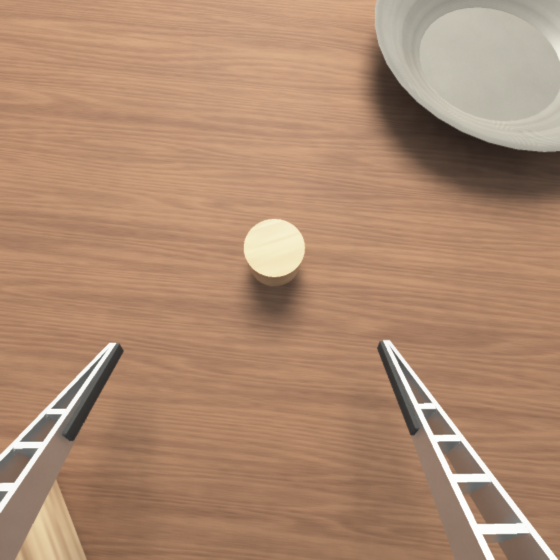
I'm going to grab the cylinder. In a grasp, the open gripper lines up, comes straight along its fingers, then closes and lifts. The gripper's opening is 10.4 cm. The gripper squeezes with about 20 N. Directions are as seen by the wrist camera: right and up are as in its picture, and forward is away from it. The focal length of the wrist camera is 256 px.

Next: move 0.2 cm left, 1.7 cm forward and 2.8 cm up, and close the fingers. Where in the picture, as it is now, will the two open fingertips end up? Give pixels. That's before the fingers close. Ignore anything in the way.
[140, 278] and [360, 277]

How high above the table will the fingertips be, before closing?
1.5 cm

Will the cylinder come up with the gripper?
No

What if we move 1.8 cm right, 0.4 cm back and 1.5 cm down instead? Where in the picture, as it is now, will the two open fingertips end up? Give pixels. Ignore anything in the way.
[162, 387] and [428, 384]

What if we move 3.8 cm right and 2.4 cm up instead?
[215, 288] and [469, 286]
